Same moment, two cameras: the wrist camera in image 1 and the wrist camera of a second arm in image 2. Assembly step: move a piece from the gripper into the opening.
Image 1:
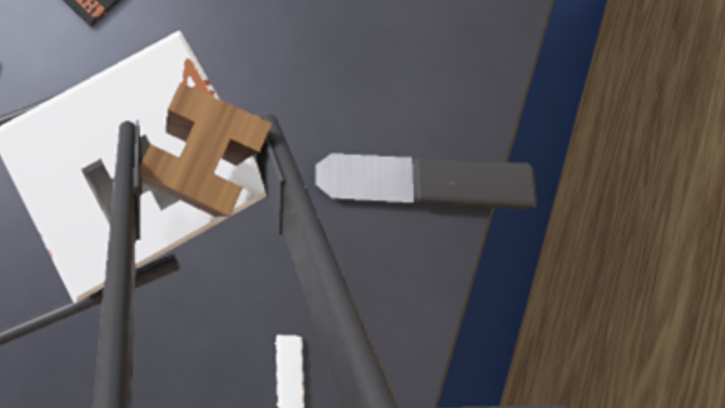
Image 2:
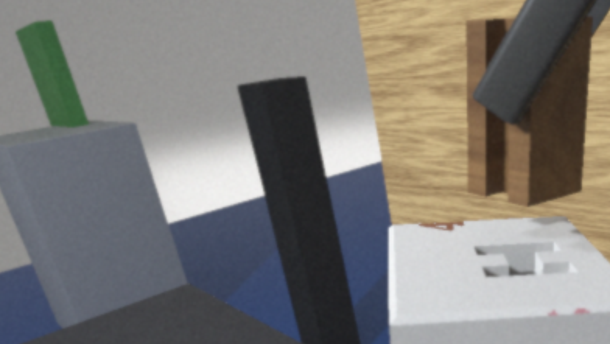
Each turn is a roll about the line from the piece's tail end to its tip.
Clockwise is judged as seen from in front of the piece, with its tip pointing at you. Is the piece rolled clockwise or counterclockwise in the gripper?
counterclockwise
